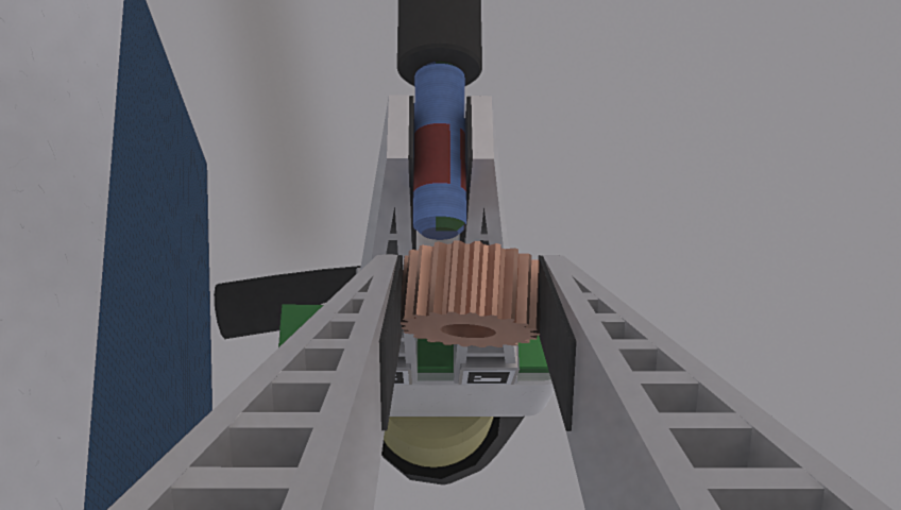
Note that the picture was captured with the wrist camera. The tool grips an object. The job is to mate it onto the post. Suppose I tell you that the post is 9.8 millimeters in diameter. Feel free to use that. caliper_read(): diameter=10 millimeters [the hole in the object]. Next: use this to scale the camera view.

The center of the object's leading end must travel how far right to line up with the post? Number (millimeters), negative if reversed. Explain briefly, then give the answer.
Leading end at [472, 265], post at [439, 233]
Gap along the axis ≈ 5.0 mm
Pushed straight on, it lands at [472, 239]
Its miss has a component of 32.2 px right
Scale that way ≈ 5.41 px/mm
Offset = 32.2 / 5.41 = 6.0 mm
So: -6.0

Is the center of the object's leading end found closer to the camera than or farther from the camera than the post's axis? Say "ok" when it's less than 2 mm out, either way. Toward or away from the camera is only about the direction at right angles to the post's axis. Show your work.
Leading end at [472, 265], post at [439, 233]
Gap along the axis ≈ 5.0 mm
Pushed straight on, it lands at [472, 239]
Its miss has a component of 6.3 px farther from the camera
Scale that way ≈ 1.87 px/mm
Offset = 6.3 / 1.87 = 3.4 mm
So: Farther

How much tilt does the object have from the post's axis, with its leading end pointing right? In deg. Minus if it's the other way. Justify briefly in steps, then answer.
Leading end at [472, 265]
10 mm back along its center line: [469, 317]
If it were straight, that would be at [473, 317]
The difference has a component of 4.3 px left
At about 5.54 px/mm, that's 4.3 / 5.54 = 0.8 mm
Its tail end leans asin(0.8 / 10) = 5° that way, so its leading end points right
So: 5

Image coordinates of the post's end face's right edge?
[458, 233]

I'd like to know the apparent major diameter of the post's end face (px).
37 px

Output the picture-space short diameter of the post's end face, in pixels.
13 px

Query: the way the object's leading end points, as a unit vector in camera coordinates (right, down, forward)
[0.07, -0.94, 0.33]

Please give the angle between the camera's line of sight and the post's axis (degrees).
70°
